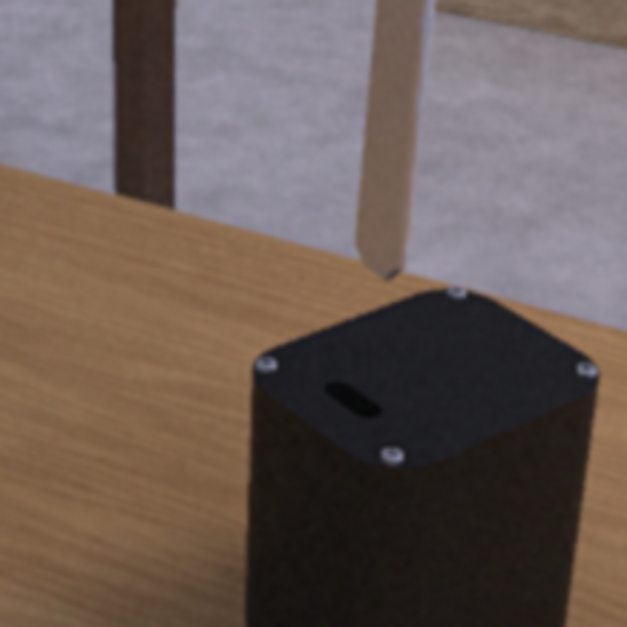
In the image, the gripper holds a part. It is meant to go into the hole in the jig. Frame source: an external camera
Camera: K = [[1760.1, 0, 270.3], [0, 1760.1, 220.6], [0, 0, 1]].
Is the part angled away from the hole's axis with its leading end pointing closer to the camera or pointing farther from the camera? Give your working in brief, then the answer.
If it were straight, the part would be seen about 61° from end-on
It's seen about 58° from end-on
Its back end leans 61 - 58 = 3° closer to the camera, so its leading end points farther from the camera
=> Farther

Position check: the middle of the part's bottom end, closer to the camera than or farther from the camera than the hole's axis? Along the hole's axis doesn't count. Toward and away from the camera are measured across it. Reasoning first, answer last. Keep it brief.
Leading end at (378, 270), hole at (352, 399)
Gap along the axis ≈ 27.5 mm
Pushed straight in, it lands at (370, 392)
Its miss has a component of 8.8 px farther from the camera
Scale that way ≈ 2.77 px/mm
Offset = 8.8 / 2.77 = 3.2 mm
=> Farther

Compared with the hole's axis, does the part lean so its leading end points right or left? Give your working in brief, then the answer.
Leading end at (378, 270)
50 mm back along its center line: (402, 32)
If it were straight, that would be at (395, 25)
The difference has a component of 7.5 px right
At about 5.66 px/mm, that's 7.5 / 5.66 = 1.3 mm
Its back end leans asin(1.3 / 50) = 1° that way, so its leading end points left
=> Left

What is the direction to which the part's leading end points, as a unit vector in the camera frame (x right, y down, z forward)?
[-0.05, 0.86, 0.52]
